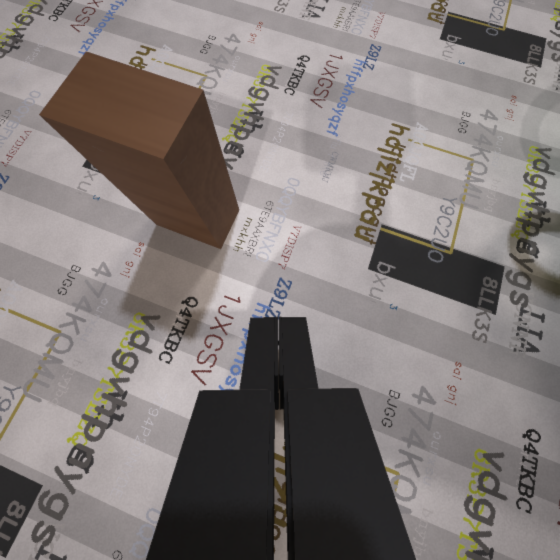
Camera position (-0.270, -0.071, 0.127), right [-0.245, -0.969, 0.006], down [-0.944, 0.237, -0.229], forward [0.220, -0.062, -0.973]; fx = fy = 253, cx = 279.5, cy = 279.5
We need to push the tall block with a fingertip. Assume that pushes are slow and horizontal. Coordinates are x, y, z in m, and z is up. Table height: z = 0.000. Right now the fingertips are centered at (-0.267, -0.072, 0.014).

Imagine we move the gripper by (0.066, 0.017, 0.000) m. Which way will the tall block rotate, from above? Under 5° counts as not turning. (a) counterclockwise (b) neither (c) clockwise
a

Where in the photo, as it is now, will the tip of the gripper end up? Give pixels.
(211, 208)

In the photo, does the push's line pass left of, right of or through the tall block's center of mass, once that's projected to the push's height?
Right of it
